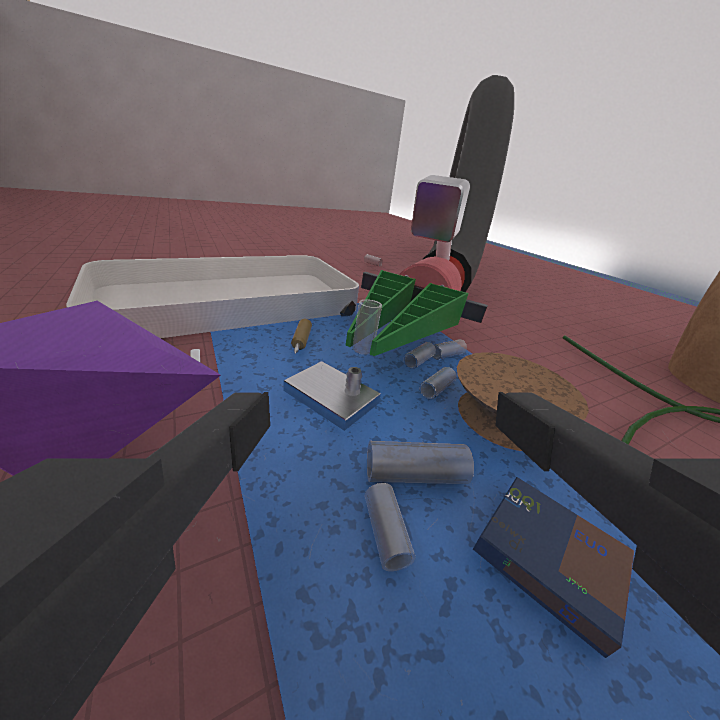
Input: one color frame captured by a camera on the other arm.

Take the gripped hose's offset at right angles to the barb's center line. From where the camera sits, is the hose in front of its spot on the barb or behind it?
behind
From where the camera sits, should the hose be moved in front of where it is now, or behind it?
in front
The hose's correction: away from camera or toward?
Toward the camera.
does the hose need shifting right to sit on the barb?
no
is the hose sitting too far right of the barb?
yes
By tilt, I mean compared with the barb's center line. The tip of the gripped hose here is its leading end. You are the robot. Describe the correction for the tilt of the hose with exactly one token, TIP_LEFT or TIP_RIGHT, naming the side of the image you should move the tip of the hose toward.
TIP_RIGHT
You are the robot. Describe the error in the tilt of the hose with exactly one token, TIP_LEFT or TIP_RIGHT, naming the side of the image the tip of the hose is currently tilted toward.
TIP_LEFT
